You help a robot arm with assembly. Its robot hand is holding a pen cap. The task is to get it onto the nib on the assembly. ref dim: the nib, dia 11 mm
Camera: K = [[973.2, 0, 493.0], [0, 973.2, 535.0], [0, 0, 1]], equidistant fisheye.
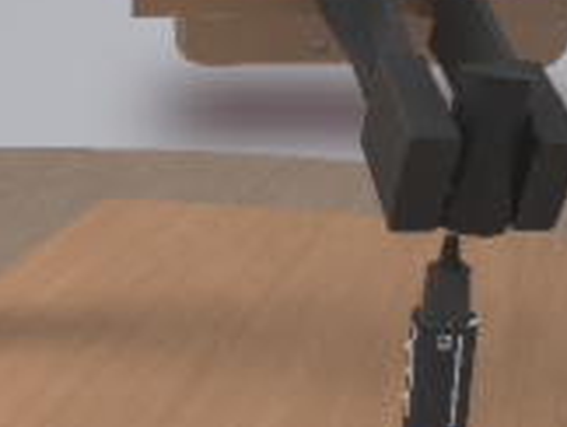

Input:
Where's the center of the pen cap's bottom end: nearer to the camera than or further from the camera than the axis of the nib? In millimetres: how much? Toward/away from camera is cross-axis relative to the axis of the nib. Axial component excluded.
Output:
Hard to tell from this view: probably between 9 mm nearer and 2 mm further. I'd look again from closer, or from another side.

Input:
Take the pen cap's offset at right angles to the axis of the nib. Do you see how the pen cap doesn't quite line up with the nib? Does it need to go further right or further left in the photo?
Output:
It needs to go further left.

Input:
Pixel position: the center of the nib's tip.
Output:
(452, 235)

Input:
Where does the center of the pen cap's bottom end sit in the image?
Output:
(470, 225)

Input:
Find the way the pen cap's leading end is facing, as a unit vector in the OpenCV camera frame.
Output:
[-0.16, 0.80, 0.58]

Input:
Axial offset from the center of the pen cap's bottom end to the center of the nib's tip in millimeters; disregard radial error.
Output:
5 mm

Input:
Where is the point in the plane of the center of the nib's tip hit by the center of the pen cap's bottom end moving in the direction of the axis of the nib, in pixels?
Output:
(467, 247)

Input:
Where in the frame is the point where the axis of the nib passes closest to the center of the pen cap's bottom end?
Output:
(454, 213)
